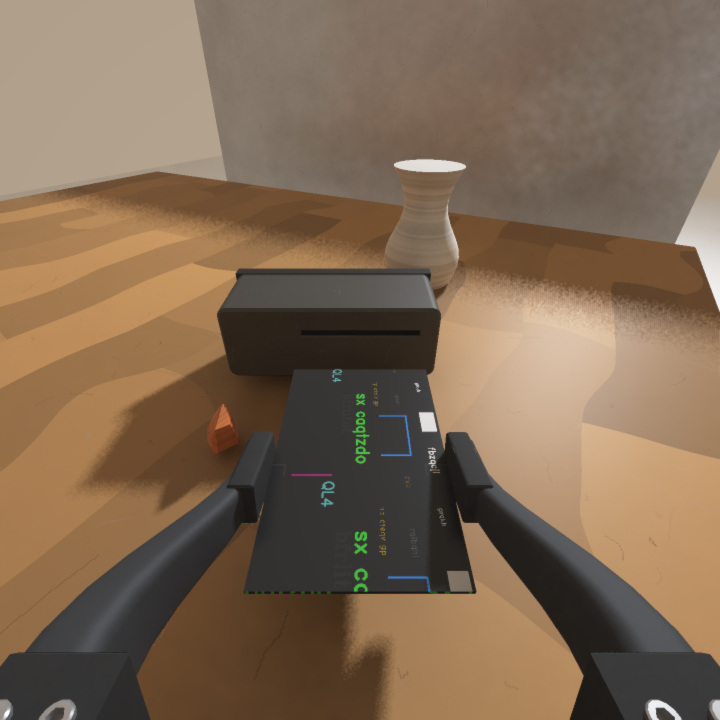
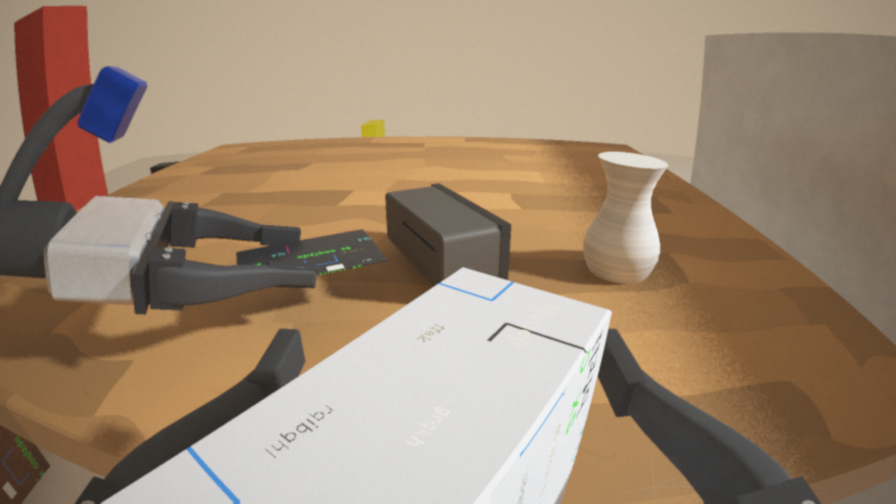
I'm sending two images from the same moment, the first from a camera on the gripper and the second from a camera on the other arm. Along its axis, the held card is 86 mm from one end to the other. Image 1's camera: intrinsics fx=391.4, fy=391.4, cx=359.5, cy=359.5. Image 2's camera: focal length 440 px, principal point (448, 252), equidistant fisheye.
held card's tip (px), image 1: (360, 370)
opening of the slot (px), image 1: (360, 333)
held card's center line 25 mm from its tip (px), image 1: (360, 412)
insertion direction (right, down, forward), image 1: [0.00, -0.58, 0.81]
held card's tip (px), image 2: (374, 243)
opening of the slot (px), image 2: (417, 236)
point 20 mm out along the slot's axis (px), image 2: (387, 241)
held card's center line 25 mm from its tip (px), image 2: (335, 250)
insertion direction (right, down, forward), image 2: [0.90, -0.18, 0.40]
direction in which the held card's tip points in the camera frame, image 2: [0.90, -0.18, 0.40]
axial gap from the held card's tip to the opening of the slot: 28.5 mm
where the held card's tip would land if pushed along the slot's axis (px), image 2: (417, 236)
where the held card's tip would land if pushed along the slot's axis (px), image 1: (360, 333)
